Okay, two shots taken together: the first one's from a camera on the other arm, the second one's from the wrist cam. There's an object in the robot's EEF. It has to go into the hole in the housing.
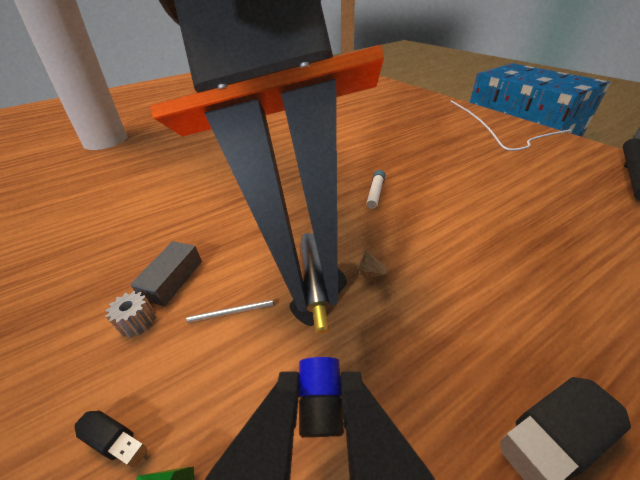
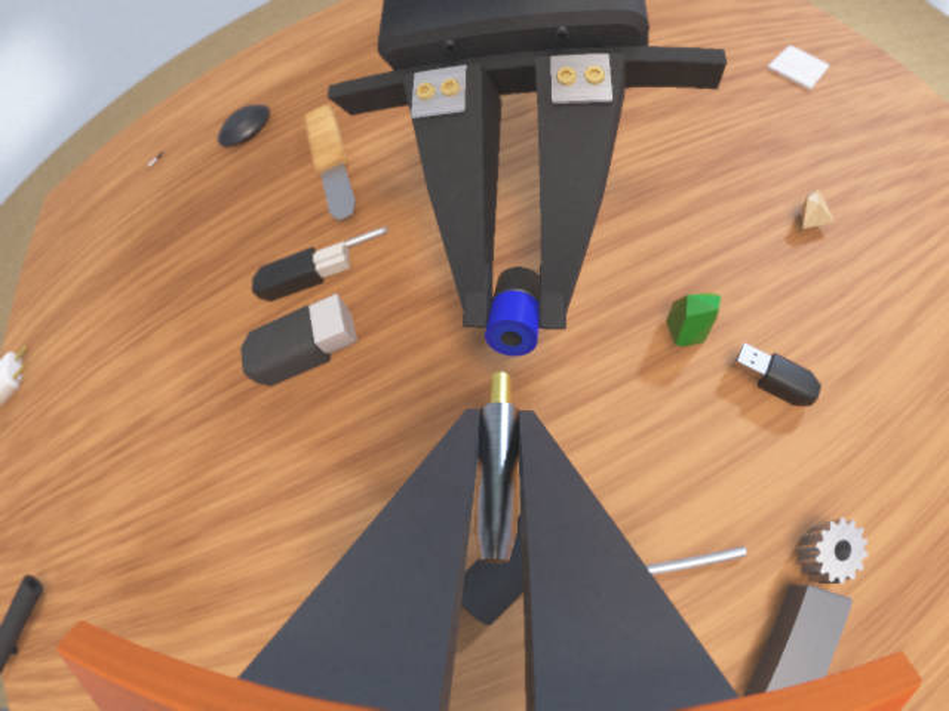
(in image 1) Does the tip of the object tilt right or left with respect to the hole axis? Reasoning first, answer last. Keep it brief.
Tip at [322, 331]
30 mm back along its center line: [312, 269]
If it were straight, that would be at [319, 265]
The difference has a component of 7.0 px left
At about 2.19 px/mm, that's 7.0 / 2.19 = 3.2 mm
Its back end leans asin(3.2 / 30) = 6° that way, so its tip points right
Final answer: Right

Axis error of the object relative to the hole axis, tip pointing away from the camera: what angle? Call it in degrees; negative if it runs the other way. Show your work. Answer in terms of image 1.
Tip at [322, 331]
30 mm back along its center line: [312, 269]
If it were straight, that would be at [319, 265]
The difference has a component of 3.5 px farther from the camera
At about 1.01 px/mm, that's 3.5 / 1.01 = 3.5 mm
Its back end leans asin(3.5 / 30) = 7° that way, so its tip points closer to the camera
Final answer: -7

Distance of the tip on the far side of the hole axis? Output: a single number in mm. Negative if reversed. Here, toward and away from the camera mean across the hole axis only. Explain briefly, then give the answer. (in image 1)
Image 1: tip at [322, 331], hole at [319, 361]
Image 2: tip at [500, 375], hole at [511, 338]
Let g be the gap along the axis, d the offset away from image 1's camera, and s the offset to the right in image 1
s ≈ 1.6 mm
In image 1 it looks 11.0 mm out along the axis: 0.98 g - 0.19 d = 11.0
In image 2 it looks 10.3 mm out along the axis: 0.74 g + 0.65 d + 0.16 s = 10.3
Solving: g = 11.6 mm, d = 2.2 mm
Final answer: 2.2
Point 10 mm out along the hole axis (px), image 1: [318, 334]
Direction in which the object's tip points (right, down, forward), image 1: [0.14, 0.77, -0.62]
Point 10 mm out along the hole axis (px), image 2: [506, 366]
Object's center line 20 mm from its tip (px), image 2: [498, 443]
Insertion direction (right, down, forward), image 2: [0.18, -0.75, 0.63]
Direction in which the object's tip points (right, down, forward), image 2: [0.05, -0.82, 0.57]
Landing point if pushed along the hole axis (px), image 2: [506, 343]
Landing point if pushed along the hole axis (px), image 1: [323, 362]

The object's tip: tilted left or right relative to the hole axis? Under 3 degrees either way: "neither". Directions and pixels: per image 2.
Left
